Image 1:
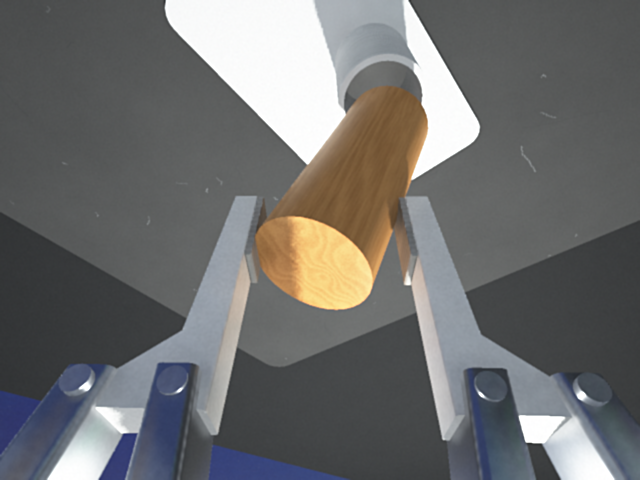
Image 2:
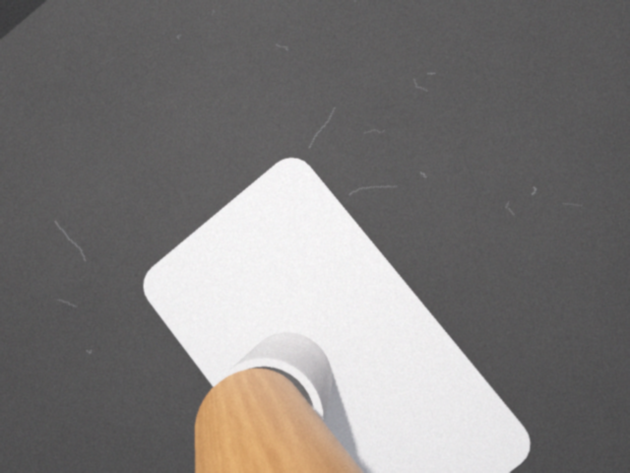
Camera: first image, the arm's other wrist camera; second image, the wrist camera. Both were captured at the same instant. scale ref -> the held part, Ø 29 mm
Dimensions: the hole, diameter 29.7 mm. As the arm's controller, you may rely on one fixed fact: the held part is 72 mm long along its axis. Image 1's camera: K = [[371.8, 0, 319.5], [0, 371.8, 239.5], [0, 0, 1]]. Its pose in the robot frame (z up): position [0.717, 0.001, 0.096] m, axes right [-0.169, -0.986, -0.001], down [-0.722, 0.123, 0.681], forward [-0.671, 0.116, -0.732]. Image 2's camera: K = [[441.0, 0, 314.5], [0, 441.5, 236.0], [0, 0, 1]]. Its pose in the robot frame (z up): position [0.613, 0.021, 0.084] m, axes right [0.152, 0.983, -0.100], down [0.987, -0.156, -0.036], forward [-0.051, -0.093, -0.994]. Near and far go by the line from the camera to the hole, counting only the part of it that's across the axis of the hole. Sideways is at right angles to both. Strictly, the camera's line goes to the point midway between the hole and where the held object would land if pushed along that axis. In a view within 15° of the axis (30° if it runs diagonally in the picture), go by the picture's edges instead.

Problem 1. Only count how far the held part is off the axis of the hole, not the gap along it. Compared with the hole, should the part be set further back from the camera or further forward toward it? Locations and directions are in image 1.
Further forward
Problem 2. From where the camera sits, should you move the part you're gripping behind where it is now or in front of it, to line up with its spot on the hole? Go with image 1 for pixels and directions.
In front
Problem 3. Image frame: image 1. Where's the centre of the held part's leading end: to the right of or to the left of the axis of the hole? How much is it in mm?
left, 1 mm
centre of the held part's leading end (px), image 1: [387, 126]
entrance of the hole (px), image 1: [383, 102]
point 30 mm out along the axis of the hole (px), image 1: [394, 140]
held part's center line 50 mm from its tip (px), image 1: [342, 209]
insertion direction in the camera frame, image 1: [0.00, -0.68, 0.73]
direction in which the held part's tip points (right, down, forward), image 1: [0.36, -0.65, 0.67]
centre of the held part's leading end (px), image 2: [252, 424]
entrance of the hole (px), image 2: [264, 417]
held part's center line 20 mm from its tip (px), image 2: [264, 459]
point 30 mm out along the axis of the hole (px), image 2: [235, 468]
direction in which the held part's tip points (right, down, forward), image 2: [-0.27, 0.04, 0.96]
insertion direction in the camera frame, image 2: [0.10, 0.04, 0.99]
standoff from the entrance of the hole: 14 mm
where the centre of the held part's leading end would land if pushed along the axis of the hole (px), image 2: [263, 406]
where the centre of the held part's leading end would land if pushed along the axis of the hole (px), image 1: [382, 110]
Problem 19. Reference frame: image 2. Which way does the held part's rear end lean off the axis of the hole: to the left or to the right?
right
